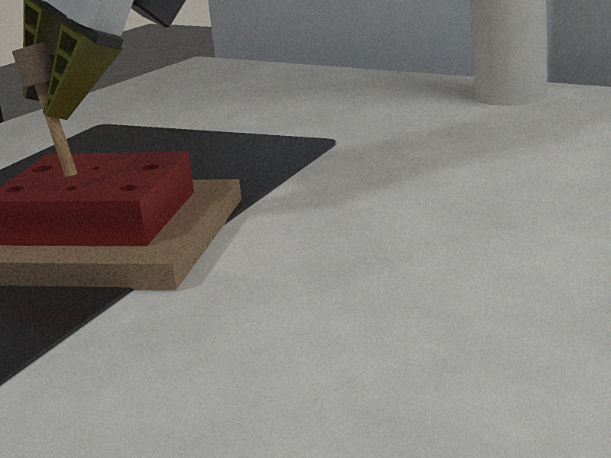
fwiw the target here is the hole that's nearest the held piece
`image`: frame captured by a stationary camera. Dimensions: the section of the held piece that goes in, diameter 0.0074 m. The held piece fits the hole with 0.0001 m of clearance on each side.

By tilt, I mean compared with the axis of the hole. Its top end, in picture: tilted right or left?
left

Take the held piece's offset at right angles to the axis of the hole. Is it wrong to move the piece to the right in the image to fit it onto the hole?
Yes

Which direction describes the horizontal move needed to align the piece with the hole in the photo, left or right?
Left

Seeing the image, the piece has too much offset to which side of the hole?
The right

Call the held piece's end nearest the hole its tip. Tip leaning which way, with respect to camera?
Toward the camera.

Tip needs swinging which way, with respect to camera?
Away from the camera.
